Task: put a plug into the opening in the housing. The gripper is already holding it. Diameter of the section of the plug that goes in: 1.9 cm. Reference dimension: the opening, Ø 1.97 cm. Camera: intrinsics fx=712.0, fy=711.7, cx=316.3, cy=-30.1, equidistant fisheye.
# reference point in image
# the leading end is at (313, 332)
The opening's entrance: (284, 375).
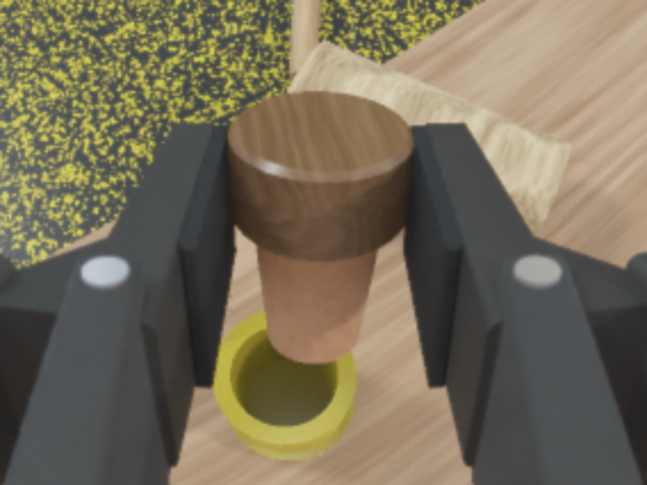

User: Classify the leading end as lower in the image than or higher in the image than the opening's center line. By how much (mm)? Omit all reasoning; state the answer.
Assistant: higher, 6.1 mm

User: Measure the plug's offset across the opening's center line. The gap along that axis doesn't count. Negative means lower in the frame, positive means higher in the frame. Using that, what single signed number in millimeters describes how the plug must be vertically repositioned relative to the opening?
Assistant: -6.1 mm

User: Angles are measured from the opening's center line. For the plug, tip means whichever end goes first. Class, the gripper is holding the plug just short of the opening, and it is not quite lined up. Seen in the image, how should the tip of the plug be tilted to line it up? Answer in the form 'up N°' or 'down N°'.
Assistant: up 34°

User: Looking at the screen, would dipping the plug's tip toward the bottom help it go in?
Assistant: No

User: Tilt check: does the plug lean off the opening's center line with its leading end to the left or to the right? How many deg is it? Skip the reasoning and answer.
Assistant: left, 1 deg
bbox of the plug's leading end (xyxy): [268, 303, 358, 363]
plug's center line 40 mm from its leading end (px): (321, 128)
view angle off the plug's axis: 46 deg
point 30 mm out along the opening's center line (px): (278, 347)
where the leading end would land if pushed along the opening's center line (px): (312, 344)
